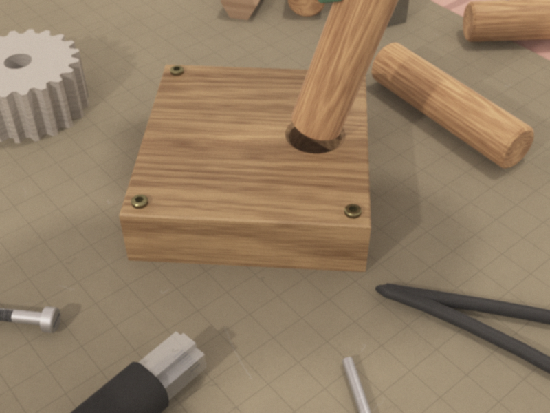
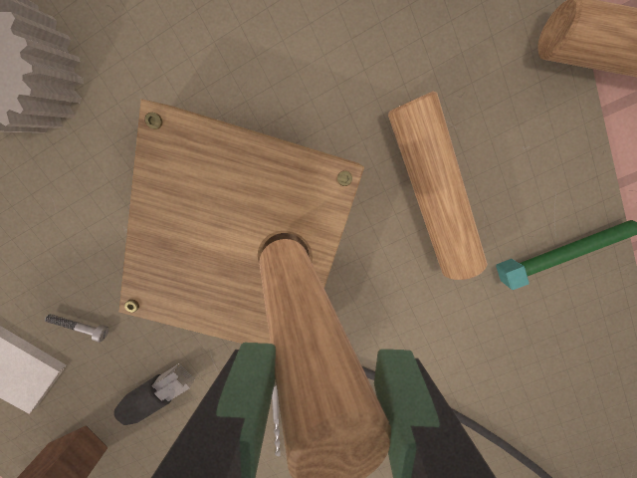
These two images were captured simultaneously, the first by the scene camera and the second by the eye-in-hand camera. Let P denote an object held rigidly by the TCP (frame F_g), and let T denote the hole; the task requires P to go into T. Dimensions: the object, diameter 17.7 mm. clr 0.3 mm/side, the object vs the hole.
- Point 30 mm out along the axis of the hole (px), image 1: [318, 59]
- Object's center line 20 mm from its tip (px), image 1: [334, 78]
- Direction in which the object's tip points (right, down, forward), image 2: [-0.24, -0.38, 0.90]
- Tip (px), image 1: [315, 125]
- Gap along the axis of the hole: 0.4 cm
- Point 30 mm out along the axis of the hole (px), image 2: [272, 295]
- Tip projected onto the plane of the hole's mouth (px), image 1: [315, 133]
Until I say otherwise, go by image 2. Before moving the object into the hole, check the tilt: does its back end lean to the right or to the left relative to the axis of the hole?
Right
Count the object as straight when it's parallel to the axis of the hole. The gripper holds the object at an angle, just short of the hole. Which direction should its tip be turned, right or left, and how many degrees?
Right, 16 degrees
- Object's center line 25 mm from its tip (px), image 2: [295, 297]
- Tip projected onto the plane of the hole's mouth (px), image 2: [284, 256]
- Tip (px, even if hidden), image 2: [283, 260]
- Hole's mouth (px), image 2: [284, 257]
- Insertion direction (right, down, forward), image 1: [0.00, 0.72, 0.70]
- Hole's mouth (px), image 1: [315, 134]
